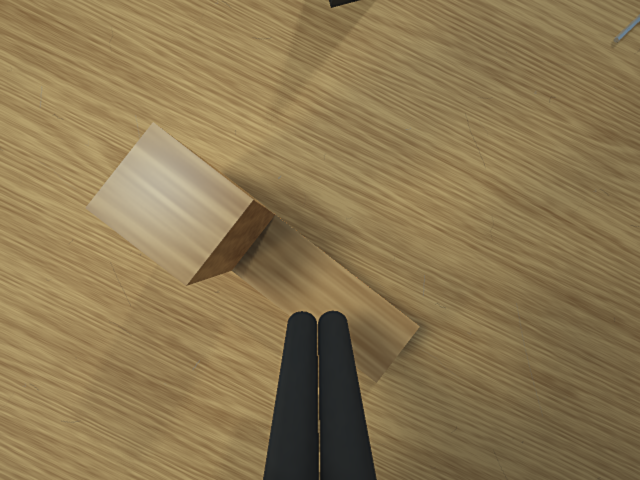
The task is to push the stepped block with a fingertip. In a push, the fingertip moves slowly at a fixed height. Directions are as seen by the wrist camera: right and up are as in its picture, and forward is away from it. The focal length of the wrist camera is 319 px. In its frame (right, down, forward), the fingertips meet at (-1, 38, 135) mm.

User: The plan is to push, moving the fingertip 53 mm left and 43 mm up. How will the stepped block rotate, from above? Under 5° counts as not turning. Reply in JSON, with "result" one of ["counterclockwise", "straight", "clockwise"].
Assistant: {"result": "clockwise"}

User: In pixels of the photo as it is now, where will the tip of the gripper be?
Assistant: (192, 228)

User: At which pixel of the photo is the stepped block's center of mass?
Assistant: (252, 245)

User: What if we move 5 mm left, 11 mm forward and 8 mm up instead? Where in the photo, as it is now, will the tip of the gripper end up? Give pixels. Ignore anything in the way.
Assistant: (307, 306)

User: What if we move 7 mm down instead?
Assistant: (317, 346)

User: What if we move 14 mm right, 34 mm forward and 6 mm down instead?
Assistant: (343, 323)

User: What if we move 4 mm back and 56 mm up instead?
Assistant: (317, 196)

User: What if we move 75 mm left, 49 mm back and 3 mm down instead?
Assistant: (38, 391)

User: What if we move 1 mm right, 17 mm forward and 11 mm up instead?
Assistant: (320, 296)
